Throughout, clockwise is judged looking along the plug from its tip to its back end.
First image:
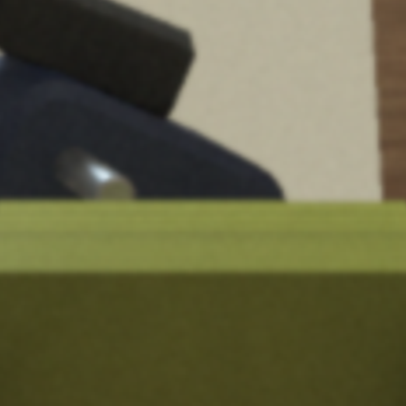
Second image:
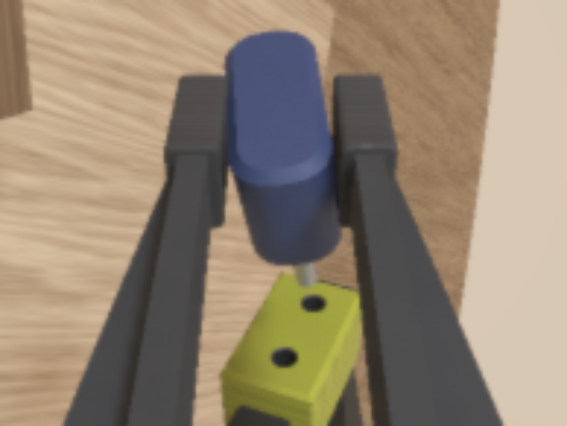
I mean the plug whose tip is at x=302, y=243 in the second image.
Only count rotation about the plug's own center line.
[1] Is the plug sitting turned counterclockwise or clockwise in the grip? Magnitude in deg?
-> clockwise, 4°
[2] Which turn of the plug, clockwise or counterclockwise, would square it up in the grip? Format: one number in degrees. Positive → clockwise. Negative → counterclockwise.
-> -4
